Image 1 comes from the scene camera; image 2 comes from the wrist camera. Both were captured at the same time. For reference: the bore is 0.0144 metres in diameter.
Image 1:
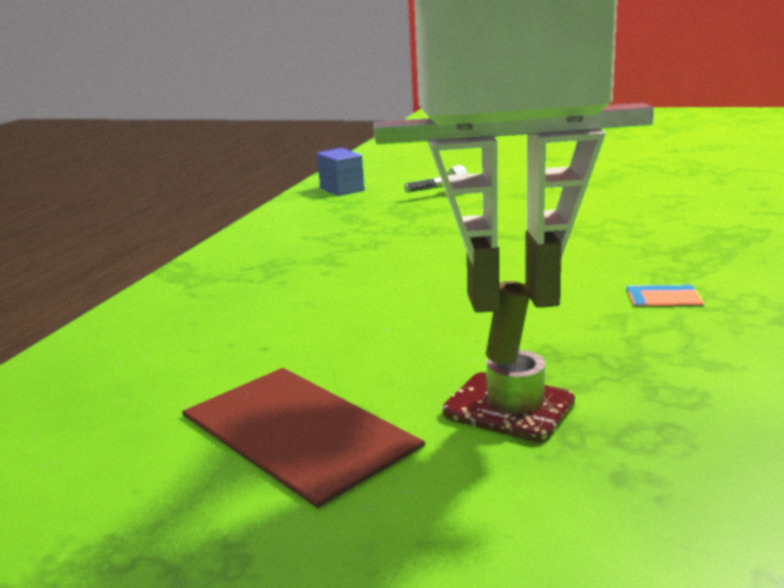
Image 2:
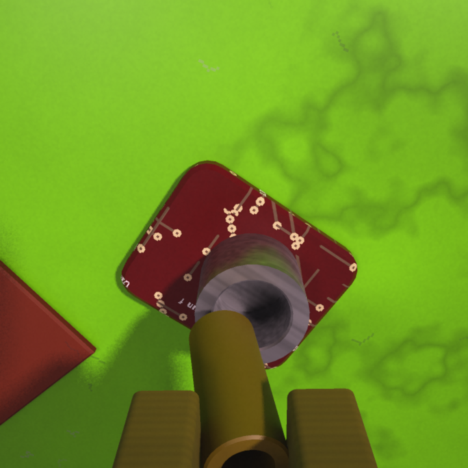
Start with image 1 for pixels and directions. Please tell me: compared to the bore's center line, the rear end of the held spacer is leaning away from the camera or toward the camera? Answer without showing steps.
toward

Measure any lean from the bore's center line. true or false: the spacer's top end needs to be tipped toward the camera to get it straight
false

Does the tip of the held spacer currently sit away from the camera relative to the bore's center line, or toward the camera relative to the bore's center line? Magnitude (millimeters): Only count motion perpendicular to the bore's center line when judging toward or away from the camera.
2.7 mm toward

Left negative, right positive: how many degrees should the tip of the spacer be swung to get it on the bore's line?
9.6°

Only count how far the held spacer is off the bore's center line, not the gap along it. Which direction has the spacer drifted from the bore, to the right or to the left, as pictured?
It has drifted to the left.

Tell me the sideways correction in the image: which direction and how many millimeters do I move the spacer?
Right, 5.1 mm
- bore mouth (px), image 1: x=515, y=362
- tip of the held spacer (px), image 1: x=501, y=355
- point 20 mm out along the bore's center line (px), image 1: x=515, y=312
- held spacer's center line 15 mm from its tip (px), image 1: x=508, y=319
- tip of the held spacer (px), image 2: x=221, y=337
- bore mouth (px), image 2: x=252, y=316
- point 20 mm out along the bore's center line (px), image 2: x=255, y=385
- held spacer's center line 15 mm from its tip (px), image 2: x=233, y=398
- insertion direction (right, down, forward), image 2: [0.01, -0.36, 0.93]
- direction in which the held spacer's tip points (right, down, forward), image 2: [-0.14, -0.45, 0.88]
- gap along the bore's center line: 4.1 mm
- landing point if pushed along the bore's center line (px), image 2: x=222, y=325
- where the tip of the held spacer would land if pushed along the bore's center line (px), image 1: x=501, y=366
